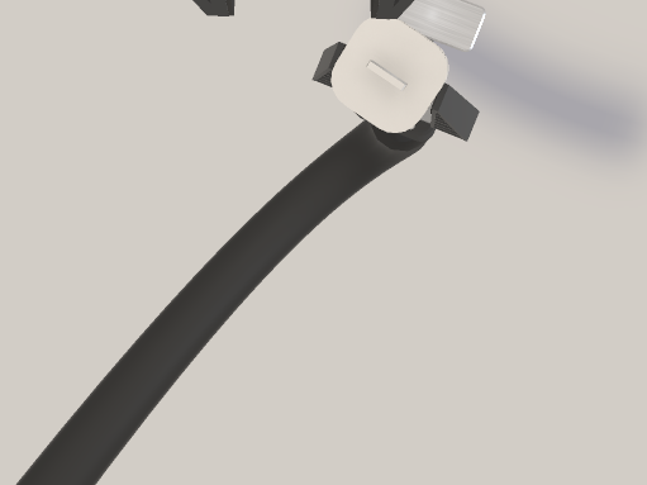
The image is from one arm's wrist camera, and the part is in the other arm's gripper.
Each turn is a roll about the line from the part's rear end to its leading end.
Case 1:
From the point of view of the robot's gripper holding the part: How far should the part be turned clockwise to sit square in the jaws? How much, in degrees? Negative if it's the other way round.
12
